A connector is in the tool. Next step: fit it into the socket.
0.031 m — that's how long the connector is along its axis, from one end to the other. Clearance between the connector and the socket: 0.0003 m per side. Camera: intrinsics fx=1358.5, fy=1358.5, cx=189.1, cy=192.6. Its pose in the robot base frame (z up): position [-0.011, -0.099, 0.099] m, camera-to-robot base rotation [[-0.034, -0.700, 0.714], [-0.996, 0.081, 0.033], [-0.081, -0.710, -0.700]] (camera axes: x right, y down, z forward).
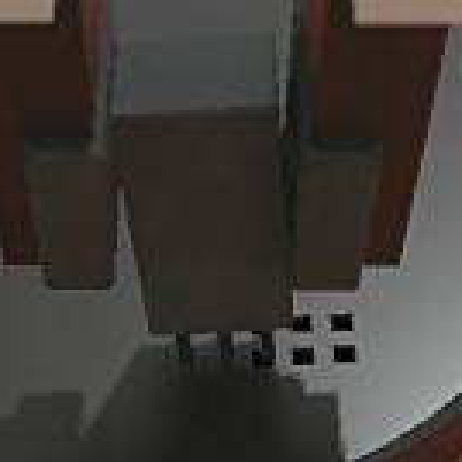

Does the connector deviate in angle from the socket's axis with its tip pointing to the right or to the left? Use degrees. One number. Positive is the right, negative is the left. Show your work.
Tip at (227, 341)
30 mm back along its center line: (193, 79)
If it were straight, that would be at (201, 68)
The difference has a component of 8.2 px to the left
At about 14.38 px/mm, that's 8.2 / 14.38 = 0.6 mm
Its top leans asin(0.6 / 30) = 1° that way, so its tip points to the right
Answer: 1
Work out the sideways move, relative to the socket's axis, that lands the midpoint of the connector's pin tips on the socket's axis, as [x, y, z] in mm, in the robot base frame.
[-0.2, -6.3, 0.0]
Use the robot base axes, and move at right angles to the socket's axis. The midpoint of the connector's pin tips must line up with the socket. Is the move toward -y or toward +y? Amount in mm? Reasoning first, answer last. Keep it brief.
Move to the right ≈ 6.3 mm, along [-0.02, -1.00, 0.00]
Move further from the camera ≈ 0.0 mm, along [1.00, -0.02, 0.00]
y: 6.3 × -1.0 + 0.0 × -0.02 = -6.3 mm
Answer: -y, 6.3 mm
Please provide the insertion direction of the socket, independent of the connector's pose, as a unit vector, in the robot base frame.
[0.00, 0.00, -1.00]
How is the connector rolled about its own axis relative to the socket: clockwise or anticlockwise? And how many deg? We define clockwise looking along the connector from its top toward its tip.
0 deg
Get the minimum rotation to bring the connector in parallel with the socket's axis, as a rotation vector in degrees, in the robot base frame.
[1, 2, 0]
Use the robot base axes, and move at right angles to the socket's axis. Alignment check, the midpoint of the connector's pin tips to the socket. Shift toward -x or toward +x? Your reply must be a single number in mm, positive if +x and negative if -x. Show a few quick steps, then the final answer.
Move to the right ≈ 6.3 mm, along [-0.02, -1.00, 0.00]
Move further from the camera ≈ 0.0 mm, along [1.00, -0.02, 0.00]
x: 6.3 × -0.02 + 0.0 × 1.0 = -0.1 mm
Answer: -0.1
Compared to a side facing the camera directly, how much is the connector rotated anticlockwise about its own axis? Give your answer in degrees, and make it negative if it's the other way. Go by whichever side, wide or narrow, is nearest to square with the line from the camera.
-6
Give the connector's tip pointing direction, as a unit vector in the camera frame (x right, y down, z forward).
[0.10, 0.68, 0.72]
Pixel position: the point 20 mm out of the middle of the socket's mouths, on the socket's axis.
(295, 169)
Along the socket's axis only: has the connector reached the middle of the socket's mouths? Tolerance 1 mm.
Yes
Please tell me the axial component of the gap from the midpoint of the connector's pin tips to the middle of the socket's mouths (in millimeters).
0.3 mm
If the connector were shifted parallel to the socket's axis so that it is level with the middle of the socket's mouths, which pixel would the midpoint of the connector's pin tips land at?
(228, 343)
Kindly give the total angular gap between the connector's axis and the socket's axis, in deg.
2 deg
